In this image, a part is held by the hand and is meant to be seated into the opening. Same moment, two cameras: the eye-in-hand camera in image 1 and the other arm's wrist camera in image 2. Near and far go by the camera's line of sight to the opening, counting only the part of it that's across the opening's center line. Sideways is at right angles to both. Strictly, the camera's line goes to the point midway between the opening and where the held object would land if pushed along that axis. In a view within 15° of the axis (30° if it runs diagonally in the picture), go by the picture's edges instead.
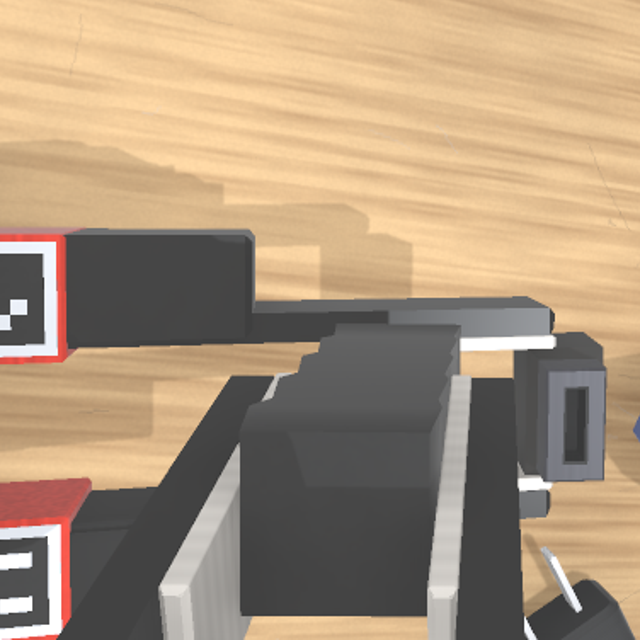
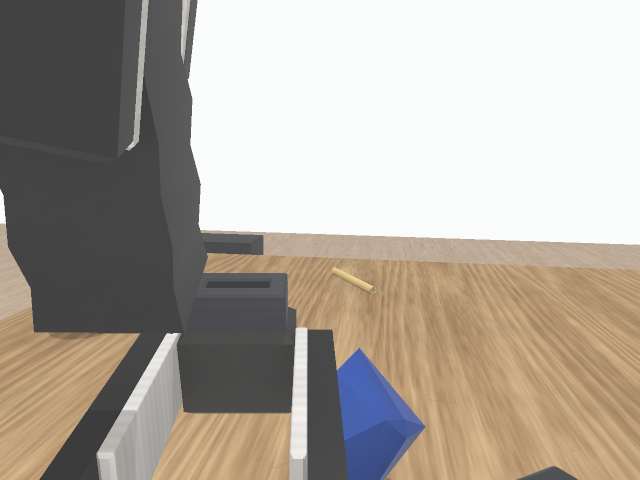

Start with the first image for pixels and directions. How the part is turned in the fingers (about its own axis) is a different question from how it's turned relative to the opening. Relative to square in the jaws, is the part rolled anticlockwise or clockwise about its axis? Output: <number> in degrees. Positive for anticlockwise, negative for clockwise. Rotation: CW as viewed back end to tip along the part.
0

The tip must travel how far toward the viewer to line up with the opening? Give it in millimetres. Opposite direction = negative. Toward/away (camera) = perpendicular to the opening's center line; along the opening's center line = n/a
-19.6

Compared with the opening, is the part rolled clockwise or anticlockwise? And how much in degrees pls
0°

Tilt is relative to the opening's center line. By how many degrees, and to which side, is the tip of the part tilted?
7° to the right

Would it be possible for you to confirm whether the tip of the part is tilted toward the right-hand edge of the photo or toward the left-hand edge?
It is tilted toward the right-hand edge.

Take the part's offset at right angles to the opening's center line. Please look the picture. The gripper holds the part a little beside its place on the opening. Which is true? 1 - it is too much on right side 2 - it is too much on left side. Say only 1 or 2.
2

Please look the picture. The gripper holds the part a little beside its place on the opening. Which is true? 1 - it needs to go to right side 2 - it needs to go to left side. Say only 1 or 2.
1

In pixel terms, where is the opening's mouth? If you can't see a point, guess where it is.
(576, 425)

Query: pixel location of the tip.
(402, 375)

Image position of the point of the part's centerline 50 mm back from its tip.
(339, 514)

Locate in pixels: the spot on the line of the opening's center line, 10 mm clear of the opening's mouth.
(591, 445)

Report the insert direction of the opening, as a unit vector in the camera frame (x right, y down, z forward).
[-0.14, -0.07, 0.99]

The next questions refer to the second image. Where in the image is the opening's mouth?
(237, 283)

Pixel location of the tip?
(137, 329)

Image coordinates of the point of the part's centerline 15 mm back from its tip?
(117, 220)

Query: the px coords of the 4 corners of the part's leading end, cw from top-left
(103, 324), (175, 325), (172, 333), (98, 333)

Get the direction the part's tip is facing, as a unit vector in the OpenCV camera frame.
[-0.01, 0.87, 0.48]

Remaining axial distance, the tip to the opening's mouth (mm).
6.0 mm

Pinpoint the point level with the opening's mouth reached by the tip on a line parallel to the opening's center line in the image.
(143, 369)

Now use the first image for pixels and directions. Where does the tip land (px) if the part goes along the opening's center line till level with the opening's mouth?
(401, 366)
